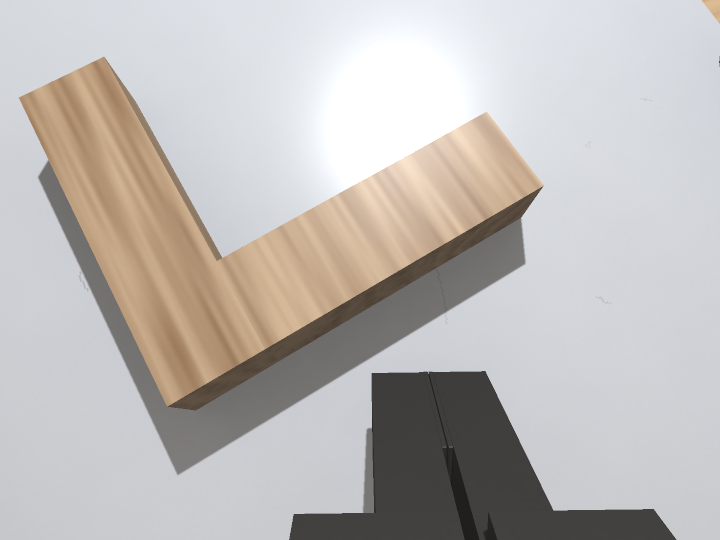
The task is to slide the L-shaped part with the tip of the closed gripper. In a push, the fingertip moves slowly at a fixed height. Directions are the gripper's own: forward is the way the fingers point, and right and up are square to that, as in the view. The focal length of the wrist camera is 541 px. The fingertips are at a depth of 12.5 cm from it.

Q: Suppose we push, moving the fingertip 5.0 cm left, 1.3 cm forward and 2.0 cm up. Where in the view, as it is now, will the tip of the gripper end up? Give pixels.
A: [218, 314]

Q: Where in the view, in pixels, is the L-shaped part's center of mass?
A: [254, 232]

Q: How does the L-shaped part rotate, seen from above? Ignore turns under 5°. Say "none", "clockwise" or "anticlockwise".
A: clockwise
